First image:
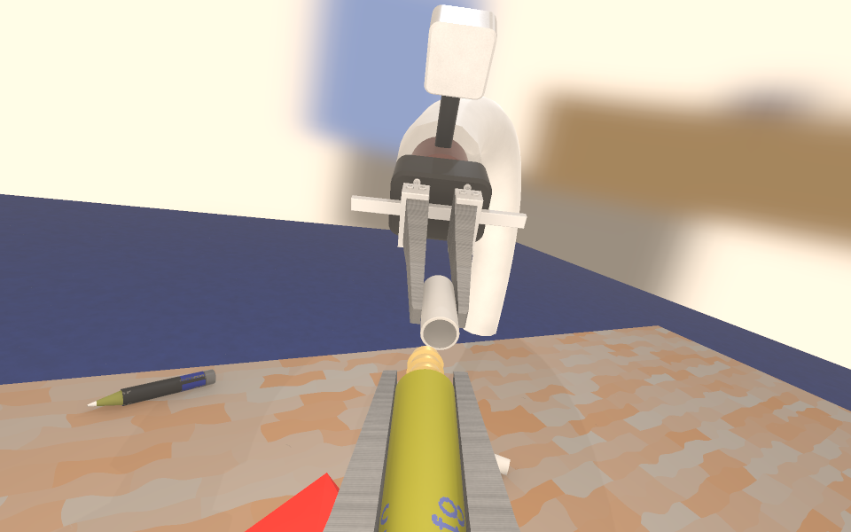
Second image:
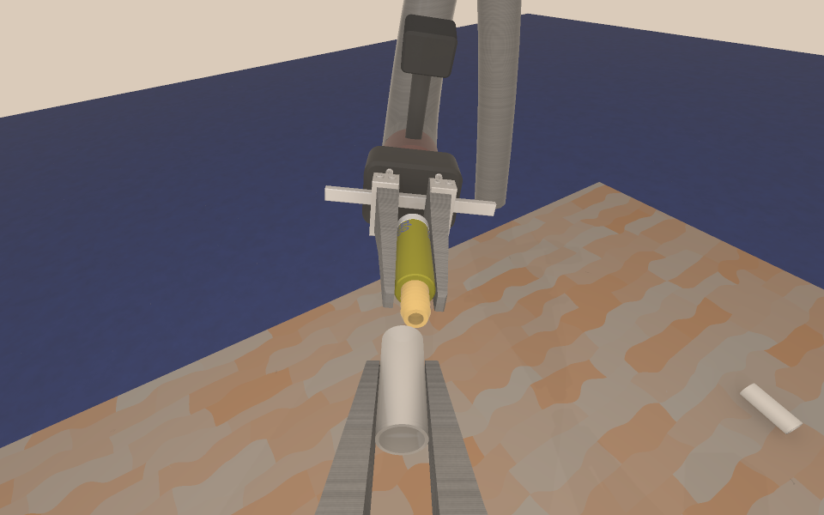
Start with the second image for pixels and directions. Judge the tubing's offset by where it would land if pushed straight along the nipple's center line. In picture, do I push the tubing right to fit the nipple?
Yes
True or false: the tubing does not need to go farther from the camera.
False
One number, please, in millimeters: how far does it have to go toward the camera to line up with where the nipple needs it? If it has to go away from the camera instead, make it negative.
-1.9 mm
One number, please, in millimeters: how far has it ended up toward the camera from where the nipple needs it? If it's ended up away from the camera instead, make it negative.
+1.9 mm
